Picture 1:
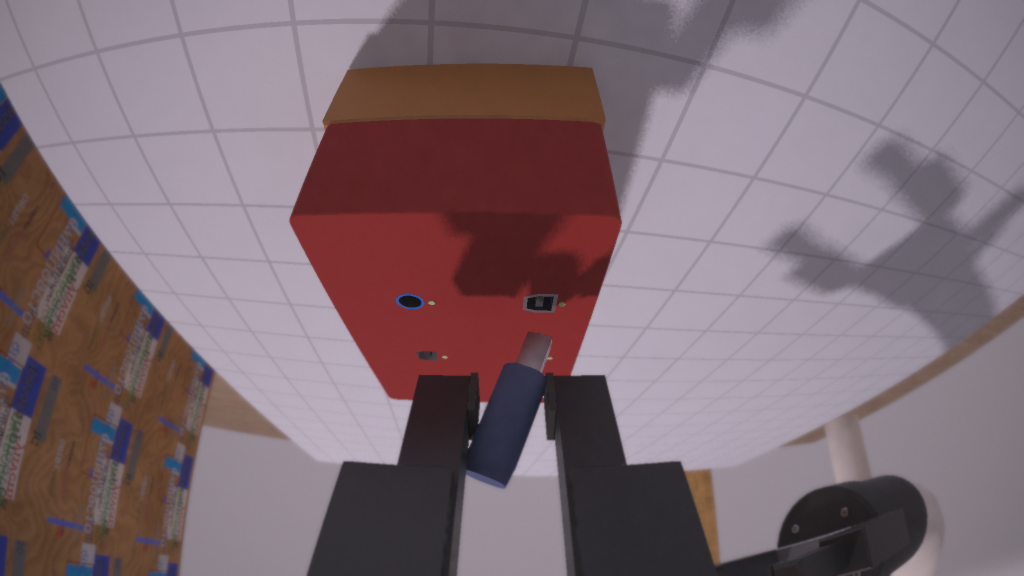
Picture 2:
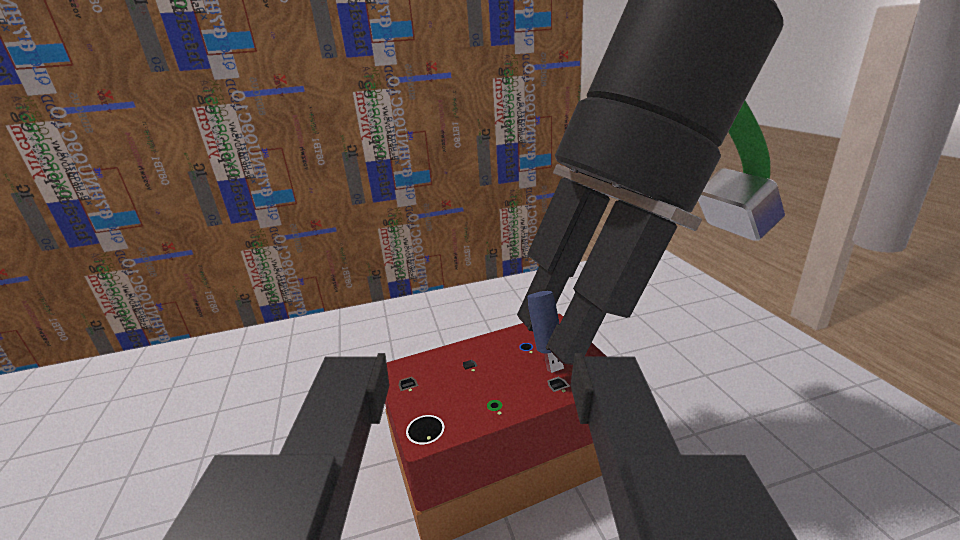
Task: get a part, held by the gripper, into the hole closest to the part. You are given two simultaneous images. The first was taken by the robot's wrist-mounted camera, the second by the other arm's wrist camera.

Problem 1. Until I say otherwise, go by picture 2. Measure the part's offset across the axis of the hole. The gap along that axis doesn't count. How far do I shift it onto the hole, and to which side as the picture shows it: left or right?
2 mm to the right
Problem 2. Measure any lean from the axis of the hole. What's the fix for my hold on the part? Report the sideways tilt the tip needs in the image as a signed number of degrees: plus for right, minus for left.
-10.7°
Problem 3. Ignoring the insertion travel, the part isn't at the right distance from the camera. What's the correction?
Move it farther from the camera.
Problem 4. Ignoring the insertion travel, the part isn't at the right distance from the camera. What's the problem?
It's too close to the camera.
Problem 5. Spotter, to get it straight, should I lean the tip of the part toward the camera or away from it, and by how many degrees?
Away from the camera, 17.6°
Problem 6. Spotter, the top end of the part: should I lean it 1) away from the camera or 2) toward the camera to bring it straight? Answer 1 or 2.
2
